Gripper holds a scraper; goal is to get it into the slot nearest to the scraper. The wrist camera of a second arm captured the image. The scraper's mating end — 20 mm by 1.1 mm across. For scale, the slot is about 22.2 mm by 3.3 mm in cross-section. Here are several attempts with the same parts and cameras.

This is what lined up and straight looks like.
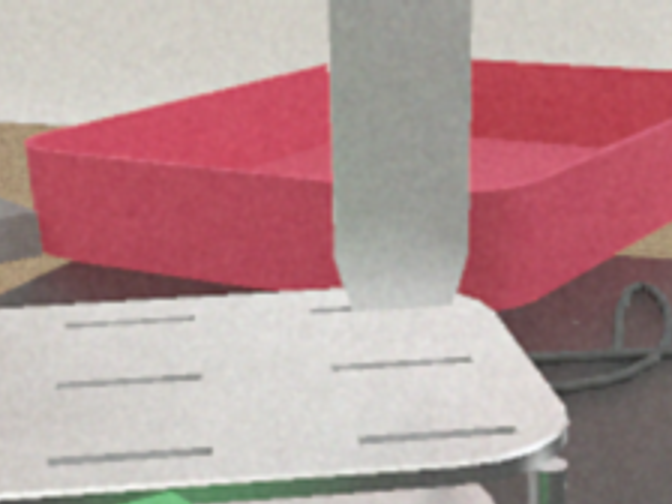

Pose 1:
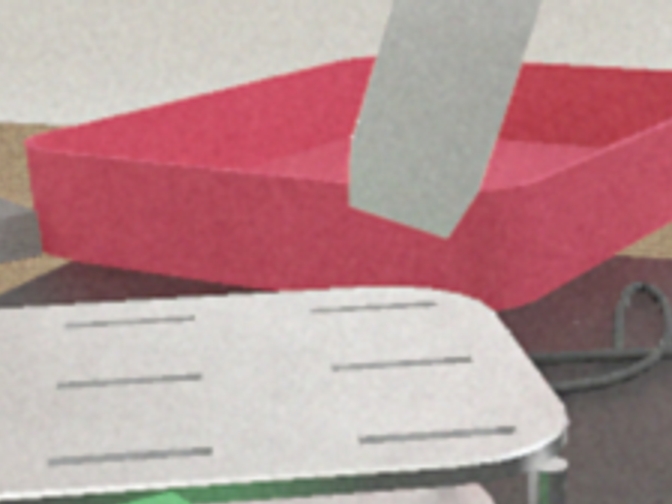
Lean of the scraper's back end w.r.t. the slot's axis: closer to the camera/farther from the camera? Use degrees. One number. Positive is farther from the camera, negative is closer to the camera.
9
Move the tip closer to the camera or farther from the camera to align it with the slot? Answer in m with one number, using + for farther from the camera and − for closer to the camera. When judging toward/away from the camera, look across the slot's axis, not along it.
-0.002
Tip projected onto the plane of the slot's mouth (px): (399,359)

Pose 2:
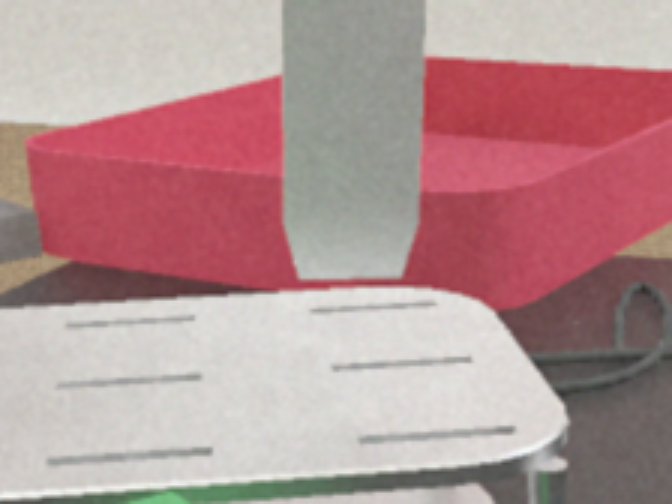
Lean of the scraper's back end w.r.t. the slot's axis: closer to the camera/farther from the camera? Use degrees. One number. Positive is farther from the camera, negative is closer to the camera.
0
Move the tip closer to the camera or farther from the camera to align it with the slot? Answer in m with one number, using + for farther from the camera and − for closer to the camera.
-0.001
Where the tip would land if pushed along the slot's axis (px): (352,363)
